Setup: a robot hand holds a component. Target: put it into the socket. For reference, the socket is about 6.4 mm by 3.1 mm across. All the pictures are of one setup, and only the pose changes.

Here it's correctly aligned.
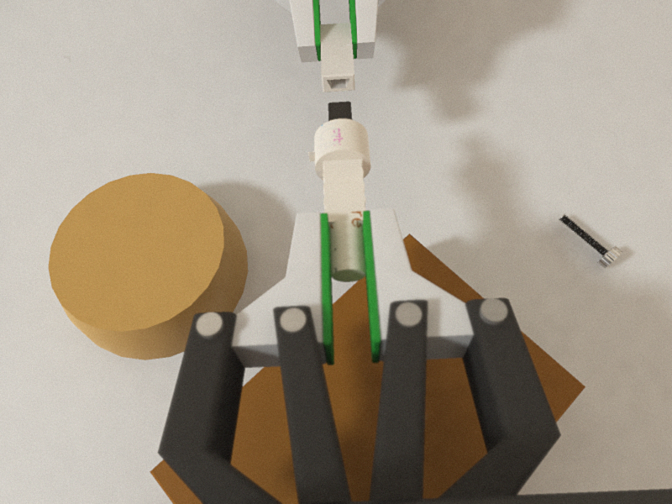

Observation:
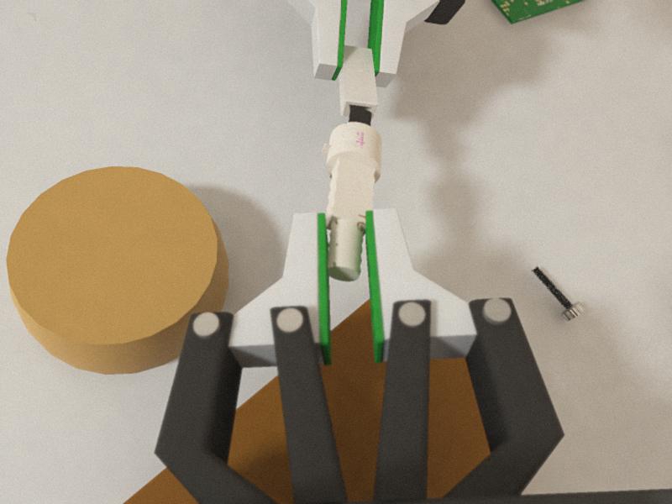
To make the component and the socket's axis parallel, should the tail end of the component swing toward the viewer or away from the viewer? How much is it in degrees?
Away, 3°
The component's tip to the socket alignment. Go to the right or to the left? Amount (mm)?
0.0 mm
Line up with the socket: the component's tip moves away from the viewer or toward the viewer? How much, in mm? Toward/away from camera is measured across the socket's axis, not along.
0.0 mm
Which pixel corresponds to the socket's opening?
[359, 110]
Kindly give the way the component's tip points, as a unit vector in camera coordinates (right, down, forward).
[0.09, -0.81, 0.58]
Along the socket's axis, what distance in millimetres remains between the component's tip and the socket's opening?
0.5 mm

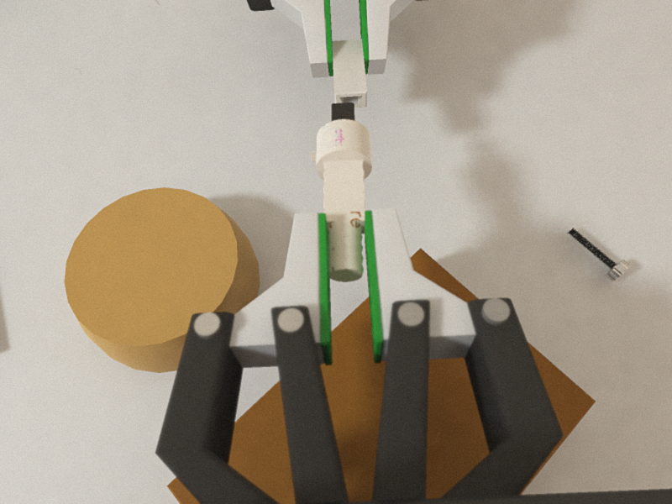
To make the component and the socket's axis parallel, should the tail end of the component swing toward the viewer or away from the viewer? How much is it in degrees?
Away, 1°
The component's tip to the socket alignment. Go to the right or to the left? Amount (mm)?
Right, 2.3 mm
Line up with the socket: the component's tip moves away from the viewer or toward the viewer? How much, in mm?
Away, 3.5 mm
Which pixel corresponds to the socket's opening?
[350, 100]
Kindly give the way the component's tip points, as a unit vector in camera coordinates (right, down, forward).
[0.00, -0.84, 0.55]
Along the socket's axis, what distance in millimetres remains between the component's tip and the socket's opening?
6.1 mm

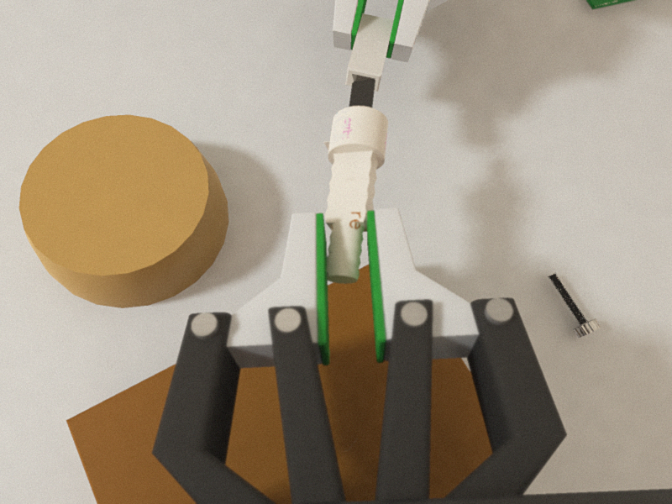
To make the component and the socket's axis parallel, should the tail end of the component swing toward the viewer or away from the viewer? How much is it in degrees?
Toward, 9°
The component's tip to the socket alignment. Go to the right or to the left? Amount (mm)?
Left, 0.8 mm
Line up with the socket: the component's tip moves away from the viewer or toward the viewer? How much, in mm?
Away, 3.3 mm
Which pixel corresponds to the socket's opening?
[362, 80]
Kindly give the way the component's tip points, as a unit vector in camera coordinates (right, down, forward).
[0.12, -0.92, 0.36]
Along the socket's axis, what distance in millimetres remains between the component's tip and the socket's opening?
4.6 mm

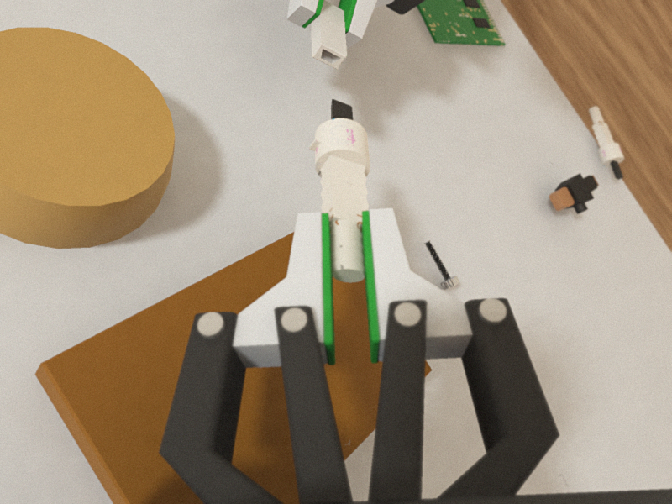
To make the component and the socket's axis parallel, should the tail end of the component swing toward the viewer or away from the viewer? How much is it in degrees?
0°
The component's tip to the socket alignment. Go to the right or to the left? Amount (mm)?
Left, 2.3 mm
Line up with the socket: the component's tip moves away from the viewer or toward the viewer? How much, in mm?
Away, 3.0 mm
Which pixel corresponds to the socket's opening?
[329, 57]
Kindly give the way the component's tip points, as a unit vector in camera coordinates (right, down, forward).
[-0.03, -0.84, 0.54]
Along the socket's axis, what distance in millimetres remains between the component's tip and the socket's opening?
25.1 mm

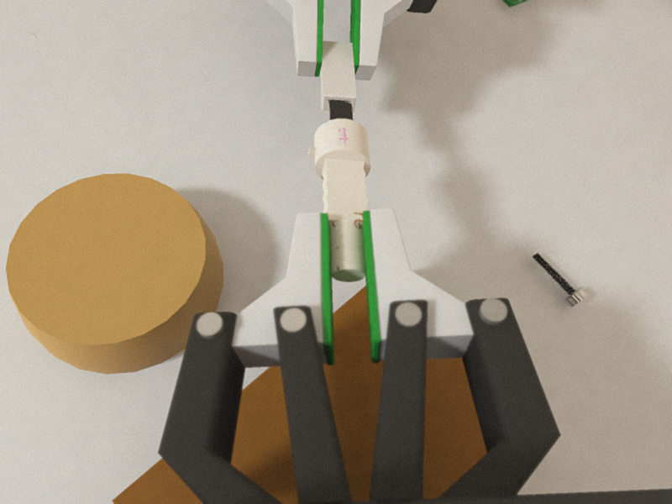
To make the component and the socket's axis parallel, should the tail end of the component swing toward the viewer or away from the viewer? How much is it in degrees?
0°
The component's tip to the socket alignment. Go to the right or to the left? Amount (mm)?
Left, 0.2 mm
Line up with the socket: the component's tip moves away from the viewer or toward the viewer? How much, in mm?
Away, 1.5 mm
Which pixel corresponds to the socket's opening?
[338, 104]
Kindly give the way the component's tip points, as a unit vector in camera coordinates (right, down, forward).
[-0.03, -0.84, 0.54]
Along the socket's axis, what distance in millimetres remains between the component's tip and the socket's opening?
2.1 mm

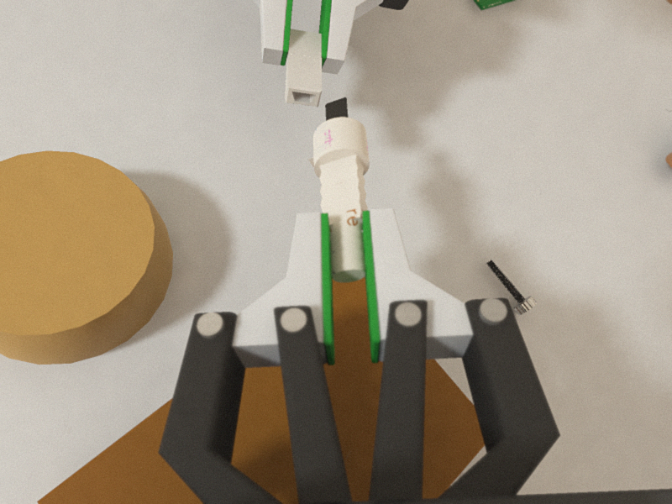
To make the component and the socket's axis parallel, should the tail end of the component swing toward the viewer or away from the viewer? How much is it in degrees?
Away, 1°
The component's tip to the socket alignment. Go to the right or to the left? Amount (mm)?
Left, 9.1 mm
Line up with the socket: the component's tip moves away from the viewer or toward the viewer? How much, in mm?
Toward, 1.7 mm
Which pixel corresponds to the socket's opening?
[303, 97]
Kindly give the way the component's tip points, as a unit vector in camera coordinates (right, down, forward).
[-0.04, -0.85, 0.53]
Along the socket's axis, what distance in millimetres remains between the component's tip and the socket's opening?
0.4 mm
